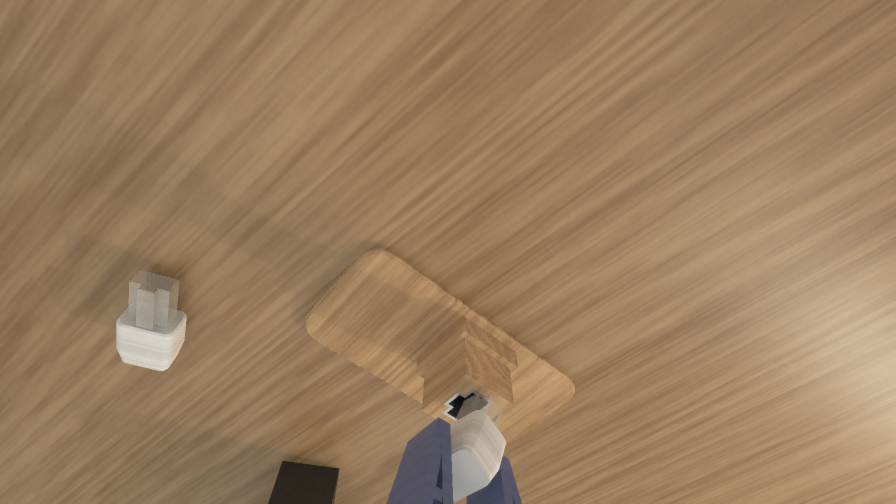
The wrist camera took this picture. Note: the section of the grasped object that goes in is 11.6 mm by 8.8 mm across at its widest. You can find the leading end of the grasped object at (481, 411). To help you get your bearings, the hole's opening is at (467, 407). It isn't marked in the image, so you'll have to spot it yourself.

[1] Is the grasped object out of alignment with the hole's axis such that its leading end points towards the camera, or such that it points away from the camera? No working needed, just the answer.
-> away

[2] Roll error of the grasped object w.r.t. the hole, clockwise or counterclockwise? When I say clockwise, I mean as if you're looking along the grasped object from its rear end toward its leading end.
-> clockwise

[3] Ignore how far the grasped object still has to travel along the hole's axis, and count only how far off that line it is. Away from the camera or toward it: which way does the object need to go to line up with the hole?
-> away

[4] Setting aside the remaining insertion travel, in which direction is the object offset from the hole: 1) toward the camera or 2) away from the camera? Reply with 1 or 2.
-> 1

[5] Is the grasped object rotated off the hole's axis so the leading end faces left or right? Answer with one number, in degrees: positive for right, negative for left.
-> 13

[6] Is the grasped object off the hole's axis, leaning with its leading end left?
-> no
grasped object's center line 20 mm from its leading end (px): (466, 449)
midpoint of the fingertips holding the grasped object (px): (458, 450)
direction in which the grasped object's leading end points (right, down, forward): [0.23, -0.22, 0.95]
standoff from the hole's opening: 2.8 mm
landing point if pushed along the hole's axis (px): (481, 404)
